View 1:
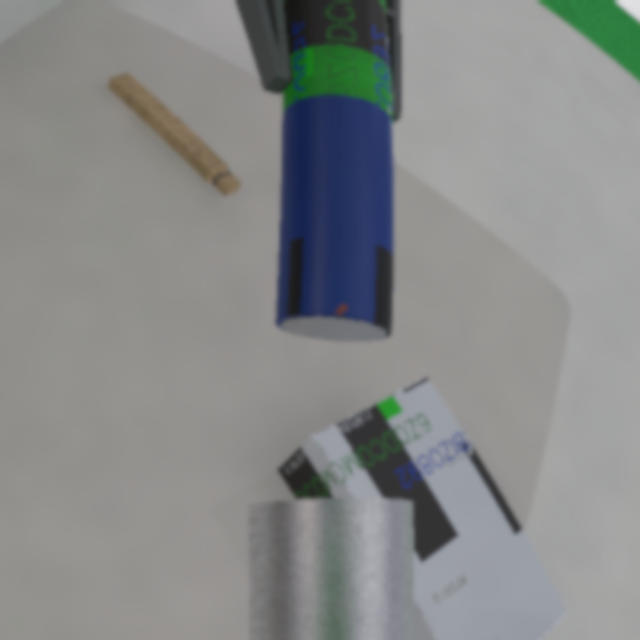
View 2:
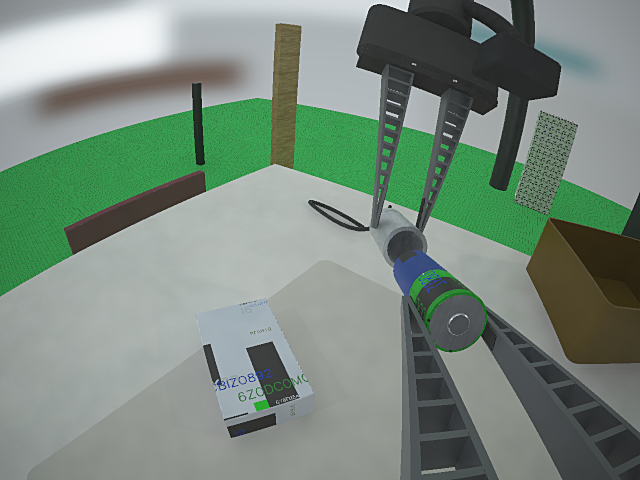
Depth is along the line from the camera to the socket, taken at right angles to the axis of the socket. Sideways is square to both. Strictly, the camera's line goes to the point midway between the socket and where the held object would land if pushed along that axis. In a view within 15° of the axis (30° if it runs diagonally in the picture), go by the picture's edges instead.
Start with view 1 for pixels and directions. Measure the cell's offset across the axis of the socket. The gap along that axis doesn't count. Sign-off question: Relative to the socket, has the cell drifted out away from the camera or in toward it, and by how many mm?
Out away from the camera, 3 mm
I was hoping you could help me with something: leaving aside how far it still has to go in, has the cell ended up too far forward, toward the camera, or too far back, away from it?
back
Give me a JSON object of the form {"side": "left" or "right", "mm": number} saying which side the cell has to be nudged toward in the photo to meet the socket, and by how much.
{"side": "left", "mm": 2}
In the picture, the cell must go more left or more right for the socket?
More left
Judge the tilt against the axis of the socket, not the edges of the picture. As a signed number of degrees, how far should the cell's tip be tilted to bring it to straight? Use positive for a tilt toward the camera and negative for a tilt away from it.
+4°
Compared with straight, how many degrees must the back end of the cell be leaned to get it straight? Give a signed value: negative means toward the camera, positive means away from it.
+4°
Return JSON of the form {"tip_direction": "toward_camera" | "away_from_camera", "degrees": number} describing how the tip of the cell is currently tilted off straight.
{"tip_direction": "away_from_camera", "degrees": 4}
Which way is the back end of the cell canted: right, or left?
It's canted right.
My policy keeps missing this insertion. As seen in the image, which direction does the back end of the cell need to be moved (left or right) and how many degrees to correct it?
Left, 7 degrees
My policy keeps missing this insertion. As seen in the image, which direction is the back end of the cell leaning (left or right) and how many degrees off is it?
Right, 7 degrees
